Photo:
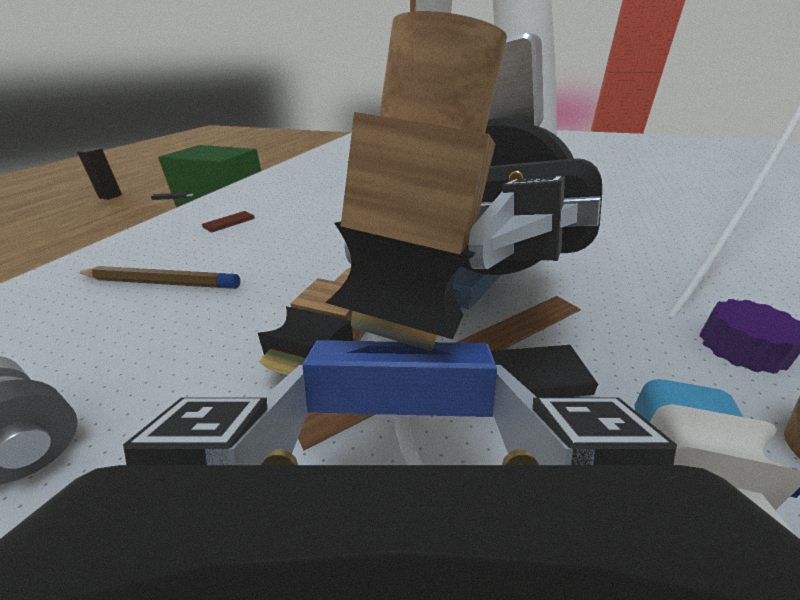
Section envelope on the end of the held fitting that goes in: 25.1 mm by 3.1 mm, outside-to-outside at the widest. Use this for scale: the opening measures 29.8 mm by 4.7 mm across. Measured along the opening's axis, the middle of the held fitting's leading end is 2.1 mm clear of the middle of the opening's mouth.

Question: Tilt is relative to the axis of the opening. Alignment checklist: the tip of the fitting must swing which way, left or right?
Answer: right
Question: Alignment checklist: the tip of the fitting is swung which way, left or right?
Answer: left
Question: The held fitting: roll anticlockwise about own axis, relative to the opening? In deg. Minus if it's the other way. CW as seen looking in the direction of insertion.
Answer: -14
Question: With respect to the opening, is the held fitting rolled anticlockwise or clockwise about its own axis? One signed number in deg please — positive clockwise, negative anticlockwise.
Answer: +14
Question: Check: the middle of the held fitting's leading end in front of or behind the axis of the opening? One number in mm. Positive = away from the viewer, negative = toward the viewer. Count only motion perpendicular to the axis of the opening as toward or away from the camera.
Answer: +4
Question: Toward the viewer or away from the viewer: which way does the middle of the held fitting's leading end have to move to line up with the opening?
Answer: toward
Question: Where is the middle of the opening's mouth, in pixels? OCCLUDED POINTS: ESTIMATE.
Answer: (399, 349)
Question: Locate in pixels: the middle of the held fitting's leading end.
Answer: (392, 337)
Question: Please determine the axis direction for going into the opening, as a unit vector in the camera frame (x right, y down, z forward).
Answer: [0.01, 0.94, 0.34]
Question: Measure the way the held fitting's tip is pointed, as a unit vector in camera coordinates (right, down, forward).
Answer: [-0.17, 0.92, 0.34]
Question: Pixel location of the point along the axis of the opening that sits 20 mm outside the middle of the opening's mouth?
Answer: (399, 281)
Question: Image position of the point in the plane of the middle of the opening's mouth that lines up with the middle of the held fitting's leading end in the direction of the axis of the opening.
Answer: (392, 343)
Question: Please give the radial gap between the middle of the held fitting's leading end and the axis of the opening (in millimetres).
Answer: 4
